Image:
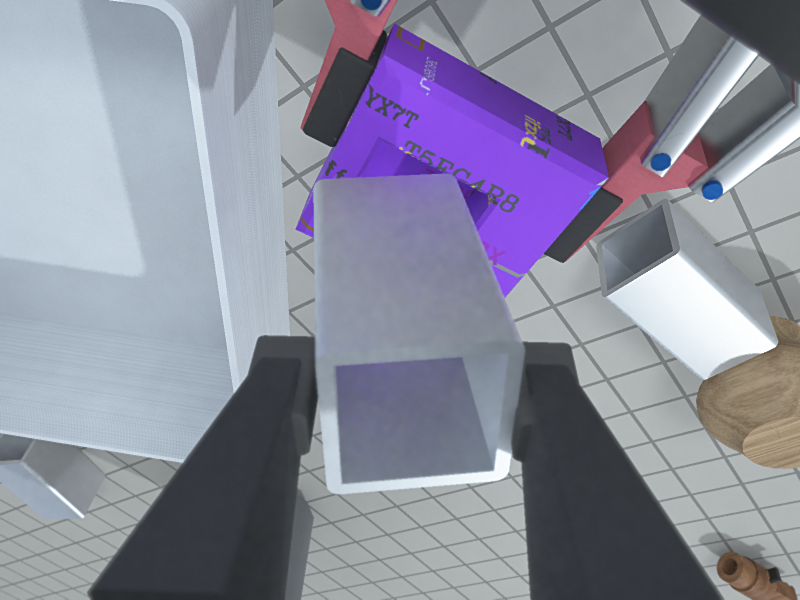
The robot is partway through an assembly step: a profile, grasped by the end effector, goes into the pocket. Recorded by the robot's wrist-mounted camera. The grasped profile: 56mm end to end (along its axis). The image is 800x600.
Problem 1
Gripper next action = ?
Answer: Swing the profile's back end 11.5° left and 8.3° to the far side, pivoting on its tip. Turn it 26.9° clockwise, as seen from its back end. Move the profile 4.2 mm right and 7.9 mm to the far side. Then push it straight in.
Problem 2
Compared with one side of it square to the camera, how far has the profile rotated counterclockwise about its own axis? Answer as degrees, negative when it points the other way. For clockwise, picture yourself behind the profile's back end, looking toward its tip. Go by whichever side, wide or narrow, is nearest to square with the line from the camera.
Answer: -8.4
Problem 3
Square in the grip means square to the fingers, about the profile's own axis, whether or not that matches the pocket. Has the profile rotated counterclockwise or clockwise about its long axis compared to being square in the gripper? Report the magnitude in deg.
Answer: 0.4° counterclockwise
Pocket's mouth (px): [409, 218]
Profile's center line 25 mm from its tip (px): [398, 305]
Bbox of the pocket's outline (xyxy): [329, 142, 494, 283]
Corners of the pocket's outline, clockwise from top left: [380, 142], [494, 201], [433, 283], [329, 234]
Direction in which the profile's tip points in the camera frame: [-0.11, -0.57, 0.81]
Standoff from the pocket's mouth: 20.7 mm
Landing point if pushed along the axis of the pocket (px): [397, 188]
